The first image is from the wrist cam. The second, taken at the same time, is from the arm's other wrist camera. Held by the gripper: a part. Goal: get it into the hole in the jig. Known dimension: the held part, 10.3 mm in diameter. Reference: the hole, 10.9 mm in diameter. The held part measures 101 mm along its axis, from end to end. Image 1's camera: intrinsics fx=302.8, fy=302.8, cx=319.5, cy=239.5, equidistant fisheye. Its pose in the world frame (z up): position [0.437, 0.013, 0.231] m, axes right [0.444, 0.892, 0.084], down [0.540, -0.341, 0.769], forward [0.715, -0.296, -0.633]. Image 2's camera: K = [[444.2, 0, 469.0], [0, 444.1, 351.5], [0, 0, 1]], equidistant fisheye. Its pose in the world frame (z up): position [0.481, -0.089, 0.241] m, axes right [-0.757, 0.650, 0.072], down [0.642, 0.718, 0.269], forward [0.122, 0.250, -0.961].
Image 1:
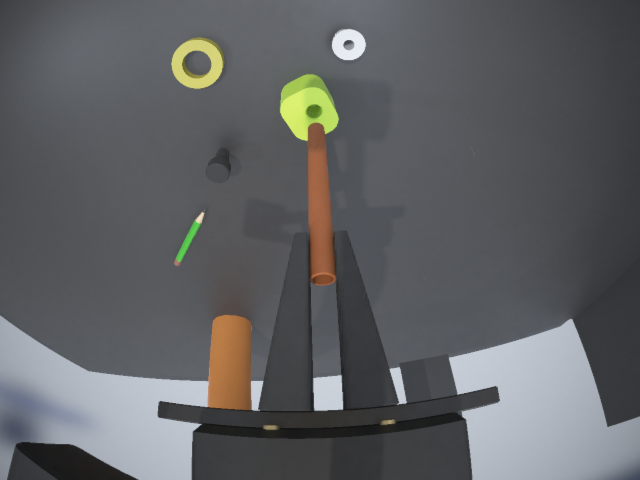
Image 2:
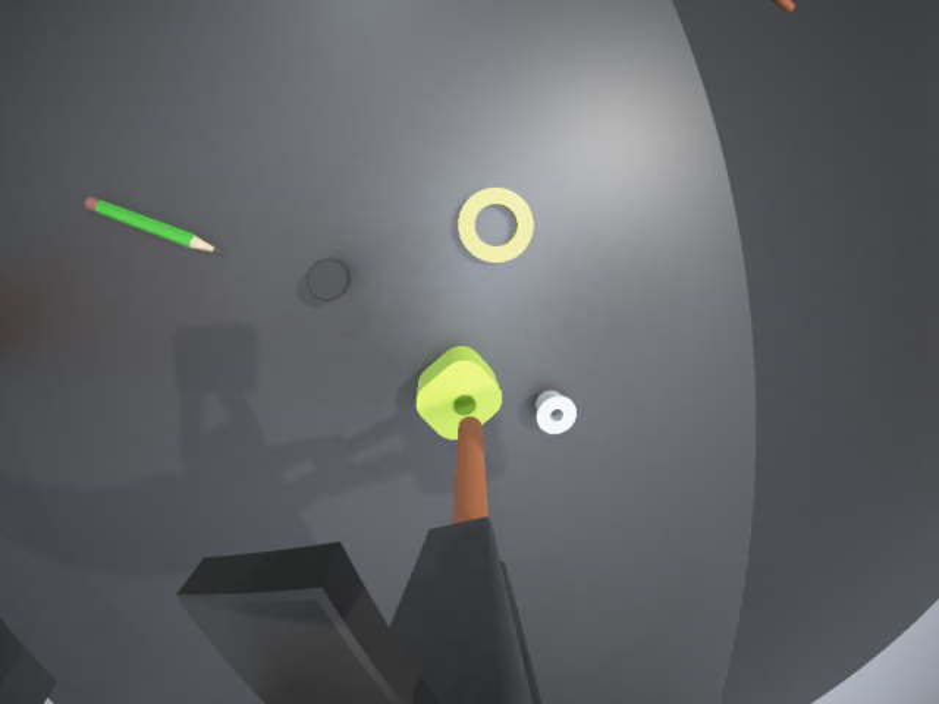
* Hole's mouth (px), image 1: (314,112)
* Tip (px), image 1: (316,129)
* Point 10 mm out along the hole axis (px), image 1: (315,118)
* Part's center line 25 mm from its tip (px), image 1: (317,154)
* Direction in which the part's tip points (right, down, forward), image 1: [-0.03, -0.81, 0.59]
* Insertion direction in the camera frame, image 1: [-0.08, -0.77, 0.63]
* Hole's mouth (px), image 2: (464,406)
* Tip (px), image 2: (470,427)
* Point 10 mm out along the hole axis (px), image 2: (466,414)
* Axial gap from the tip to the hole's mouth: 26 mm
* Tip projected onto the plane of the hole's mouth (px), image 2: (466,404)
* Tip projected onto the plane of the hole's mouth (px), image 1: (313,111)
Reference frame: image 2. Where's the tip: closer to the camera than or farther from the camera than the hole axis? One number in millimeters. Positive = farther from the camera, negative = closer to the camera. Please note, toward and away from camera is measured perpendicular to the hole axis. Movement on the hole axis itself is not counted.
-1
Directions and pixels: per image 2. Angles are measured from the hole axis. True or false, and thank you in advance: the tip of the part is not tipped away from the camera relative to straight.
False
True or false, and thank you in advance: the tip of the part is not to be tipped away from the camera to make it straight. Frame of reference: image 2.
True
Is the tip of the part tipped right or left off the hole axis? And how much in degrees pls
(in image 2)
4° right
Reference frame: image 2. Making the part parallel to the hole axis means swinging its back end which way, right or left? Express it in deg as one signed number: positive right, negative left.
+4
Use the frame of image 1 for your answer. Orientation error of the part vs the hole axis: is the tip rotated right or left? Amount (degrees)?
3° right
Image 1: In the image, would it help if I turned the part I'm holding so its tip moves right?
No
